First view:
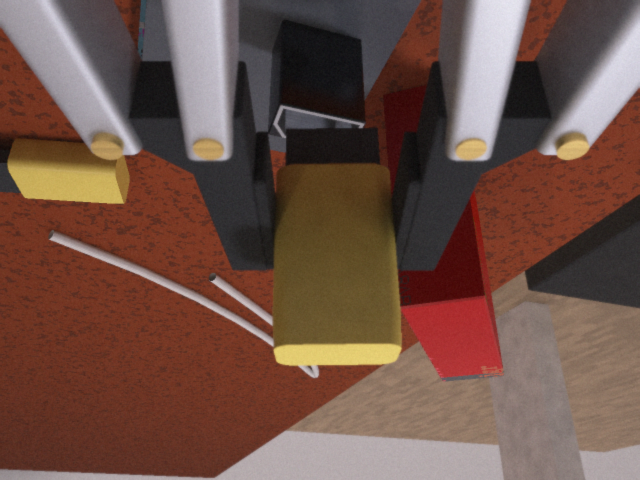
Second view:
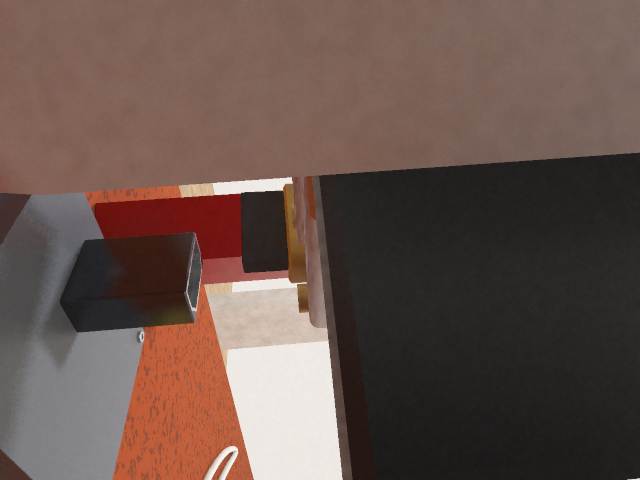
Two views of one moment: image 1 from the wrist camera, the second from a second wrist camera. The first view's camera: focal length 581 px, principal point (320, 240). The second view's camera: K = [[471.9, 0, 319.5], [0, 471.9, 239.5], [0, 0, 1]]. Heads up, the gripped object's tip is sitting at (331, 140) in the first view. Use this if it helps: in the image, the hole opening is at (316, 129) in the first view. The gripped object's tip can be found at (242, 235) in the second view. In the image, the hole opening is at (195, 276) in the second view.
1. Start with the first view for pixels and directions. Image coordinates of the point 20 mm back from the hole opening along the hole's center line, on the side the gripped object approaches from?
(316, 192)
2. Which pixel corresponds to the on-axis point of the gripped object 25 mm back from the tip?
(334, 237)
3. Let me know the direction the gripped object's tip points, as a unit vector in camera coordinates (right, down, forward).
[-0.01, -0.89, 0.45]
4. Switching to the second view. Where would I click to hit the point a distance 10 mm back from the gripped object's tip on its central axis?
(281, 233)
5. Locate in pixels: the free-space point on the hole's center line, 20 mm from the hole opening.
(267, 270)
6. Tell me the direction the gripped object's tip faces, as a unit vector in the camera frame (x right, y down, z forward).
[-0.99, 0.06, -0.10]
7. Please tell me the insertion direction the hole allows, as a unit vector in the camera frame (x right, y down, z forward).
[-1.00, 0.07, -0.06]
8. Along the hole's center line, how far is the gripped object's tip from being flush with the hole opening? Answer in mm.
14.9 mm
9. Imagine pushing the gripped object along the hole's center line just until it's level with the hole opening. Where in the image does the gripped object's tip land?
(184, 240)
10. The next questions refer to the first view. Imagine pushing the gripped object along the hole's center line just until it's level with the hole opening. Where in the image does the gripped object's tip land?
(330, 92)
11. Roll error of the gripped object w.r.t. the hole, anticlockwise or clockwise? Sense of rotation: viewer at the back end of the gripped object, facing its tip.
anticlockwise
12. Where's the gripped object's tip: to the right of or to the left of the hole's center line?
right
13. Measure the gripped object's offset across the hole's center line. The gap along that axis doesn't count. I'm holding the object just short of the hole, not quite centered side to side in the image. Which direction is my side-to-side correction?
Leftward.
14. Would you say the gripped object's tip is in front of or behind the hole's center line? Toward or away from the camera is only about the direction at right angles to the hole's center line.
in front
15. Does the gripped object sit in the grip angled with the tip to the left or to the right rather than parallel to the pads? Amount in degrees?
1 deg left
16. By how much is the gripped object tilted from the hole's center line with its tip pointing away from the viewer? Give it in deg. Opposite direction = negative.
-3
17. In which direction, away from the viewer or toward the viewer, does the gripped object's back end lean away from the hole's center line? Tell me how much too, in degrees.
3 deg away
